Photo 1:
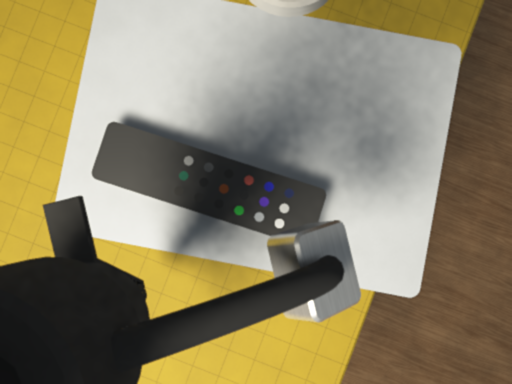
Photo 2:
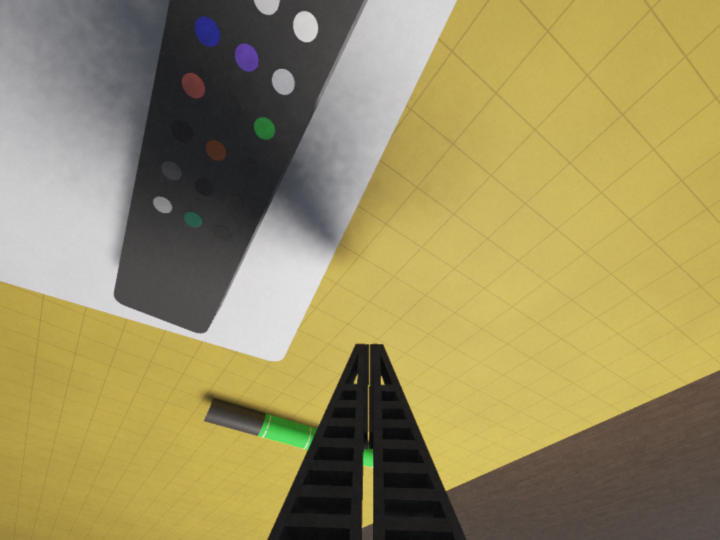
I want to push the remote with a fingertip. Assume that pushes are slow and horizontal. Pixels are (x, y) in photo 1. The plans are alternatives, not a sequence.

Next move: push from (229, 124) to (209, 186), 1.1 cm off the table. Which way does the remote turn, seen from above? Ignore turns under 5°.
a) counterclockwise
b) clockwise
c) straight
c

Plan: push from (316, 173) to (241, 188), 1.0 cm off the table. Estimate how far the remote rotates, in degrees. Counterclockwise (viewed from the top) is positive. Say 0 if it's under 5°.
-18

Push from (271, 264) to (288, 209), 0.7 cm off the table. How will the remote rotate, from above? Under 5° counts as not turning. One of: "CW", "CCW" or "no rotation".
CCW
